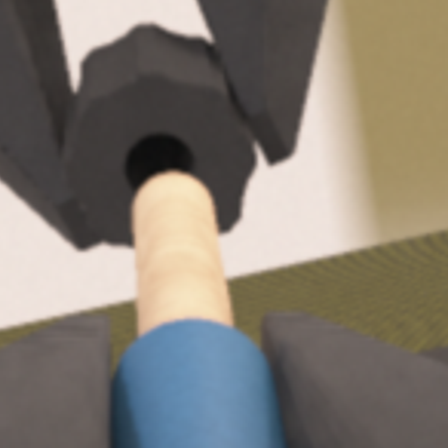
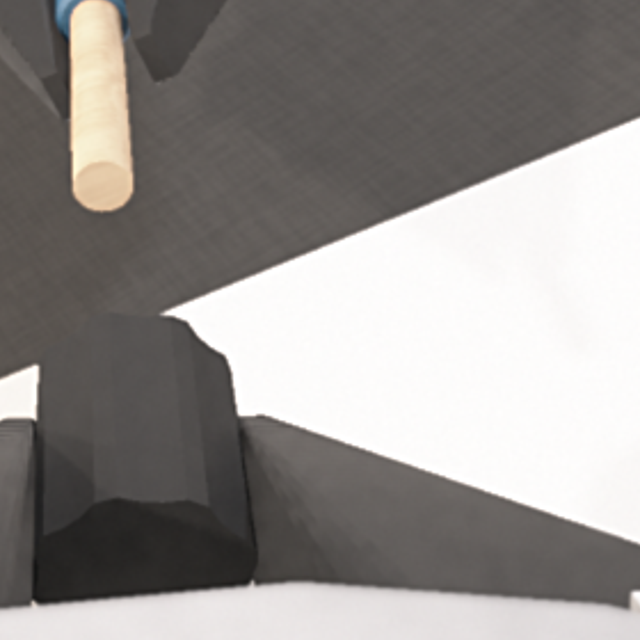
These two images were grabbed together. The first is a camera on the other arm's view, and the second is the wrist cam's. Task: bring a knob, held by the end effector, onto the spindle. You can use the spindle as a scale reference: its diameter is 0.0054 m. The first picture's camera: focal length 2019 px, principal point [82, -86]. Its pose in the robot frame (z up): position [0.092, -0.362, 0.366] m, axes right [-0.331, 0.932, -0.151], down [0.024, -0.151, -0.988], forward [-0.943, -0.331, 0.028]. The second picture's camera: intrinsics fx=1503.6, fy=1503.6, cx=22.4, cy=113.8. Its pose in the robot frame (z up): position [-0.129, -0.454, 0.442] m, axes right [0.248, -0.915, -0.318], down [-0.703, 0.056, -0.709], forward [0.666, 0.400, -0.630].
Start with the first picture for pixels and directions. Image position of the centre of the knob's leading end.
[160, 167]
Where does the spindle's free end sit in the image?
[173, 212]
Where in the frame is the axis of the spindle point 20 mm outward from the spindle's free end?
[165, 136]
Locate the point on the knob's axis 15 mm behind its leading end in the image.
[155, 120]
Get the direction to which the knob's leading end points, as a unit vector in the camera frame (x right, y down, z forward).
[-0.01, 0.15, -0.99]
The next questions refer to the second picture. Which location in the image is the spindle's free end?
[102, 186]
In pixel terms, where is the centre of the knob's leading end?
[132, 385]
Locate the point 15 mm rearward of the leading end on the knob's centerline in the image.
[141, 530]
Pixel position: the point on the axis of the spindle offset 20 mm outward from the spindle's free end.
[108, 327]
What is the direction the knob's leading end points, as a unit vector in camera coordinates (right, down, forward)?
[0.02, -0.52, 0.85]
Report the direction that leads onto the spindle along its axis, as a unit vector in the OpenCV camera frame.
[0.02, -0.52, 0.85]
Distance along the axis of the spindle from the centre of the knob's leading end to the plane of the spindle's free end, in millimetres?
23 mm
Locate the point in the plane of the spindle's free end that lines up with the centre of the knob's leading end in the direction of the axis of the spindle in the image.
[122, 213]
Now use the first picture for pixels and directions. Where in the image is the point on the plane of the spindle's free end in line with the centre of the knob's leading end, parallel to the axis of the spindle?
[168, 260]
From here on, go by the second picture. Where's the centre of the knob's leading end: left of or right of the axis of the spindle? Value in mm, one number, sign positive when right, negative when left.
2
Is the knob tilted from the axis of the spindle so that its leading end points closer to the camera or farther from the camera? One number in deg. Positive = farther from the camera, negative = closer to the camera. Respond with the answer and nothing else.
0
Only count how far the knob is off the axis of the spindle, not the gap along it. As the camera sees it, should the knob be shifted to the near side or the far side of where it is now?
the near side
